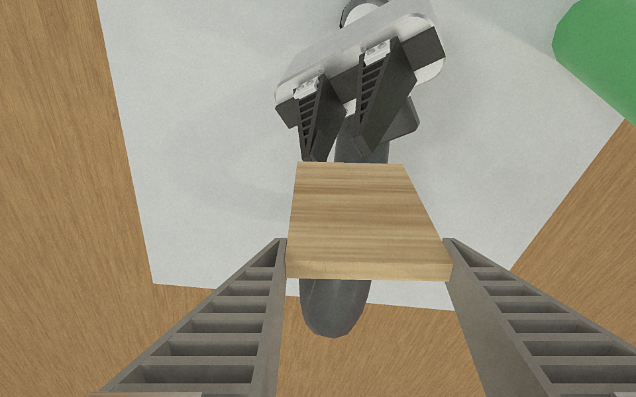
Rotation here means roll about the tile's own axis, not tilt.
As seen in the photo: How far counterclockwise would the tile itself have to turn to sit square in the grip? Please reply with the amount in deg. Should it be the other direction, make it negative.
2
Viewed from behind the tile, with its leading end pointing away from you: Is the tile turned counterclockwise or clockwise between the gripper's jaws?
Clockwise
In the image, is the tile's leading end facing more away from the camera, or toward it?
Away
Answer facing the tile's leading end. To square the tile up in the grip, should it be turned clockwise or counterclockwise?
Clockwise
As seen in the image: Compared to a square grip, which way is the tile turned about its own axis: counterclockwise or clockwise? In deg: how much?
2 degrees clockwise
